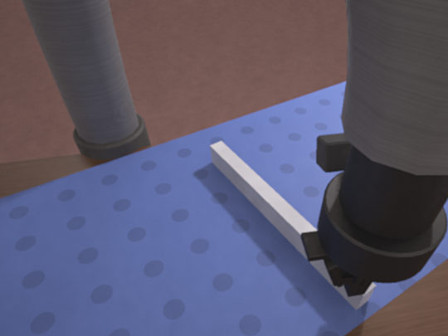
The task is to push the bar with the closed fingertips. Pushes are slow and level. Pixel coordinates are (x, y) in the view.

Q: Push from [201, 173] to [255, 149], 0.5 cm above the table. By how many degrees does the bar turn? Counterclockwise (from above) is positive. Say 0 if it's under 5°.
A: -25
